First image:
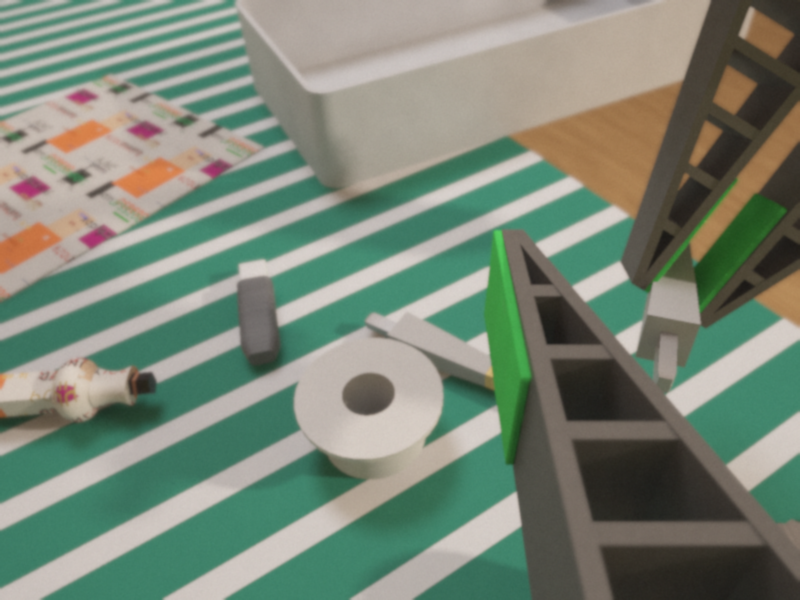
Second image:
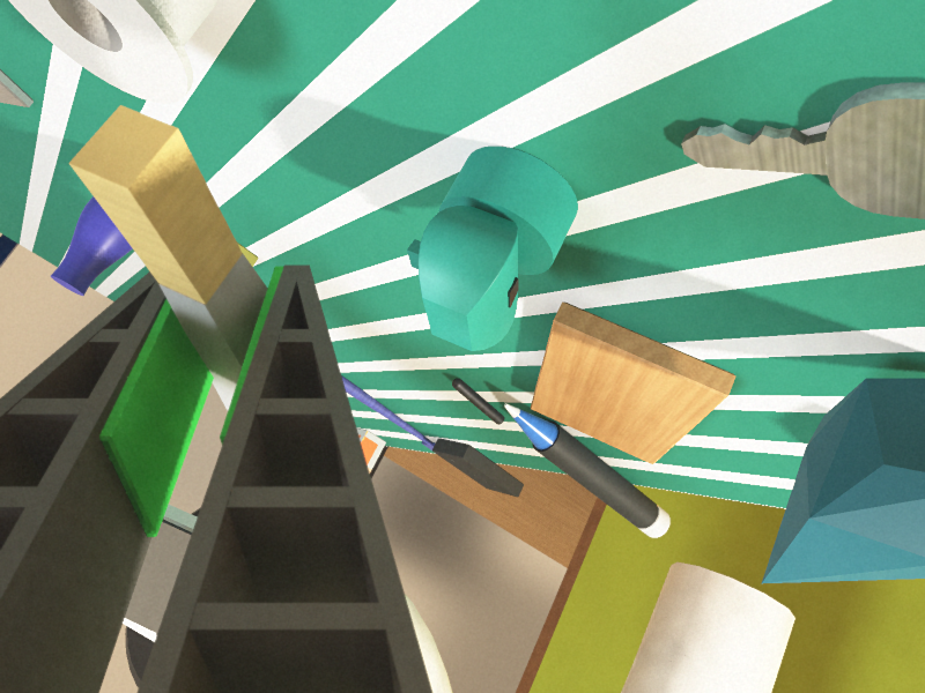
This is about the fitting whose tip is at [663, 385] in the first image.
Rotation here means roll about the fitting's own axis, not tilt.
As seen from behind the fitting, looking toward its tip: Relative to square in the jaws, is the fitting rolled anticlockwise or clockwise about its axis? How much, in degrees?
clockwise, 26.0 degrees

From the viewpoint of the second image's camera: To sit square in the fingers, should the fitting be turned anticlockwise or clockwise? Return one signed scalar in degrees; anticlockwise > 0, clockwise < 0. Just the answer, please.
26.0

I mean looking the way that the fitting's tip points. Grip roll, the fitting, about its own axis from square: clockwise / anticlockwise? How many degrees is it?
clockwise, 26.0 degrees

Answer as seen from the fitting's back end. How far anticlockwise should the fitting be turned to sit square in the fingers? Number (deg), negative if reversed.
26.0
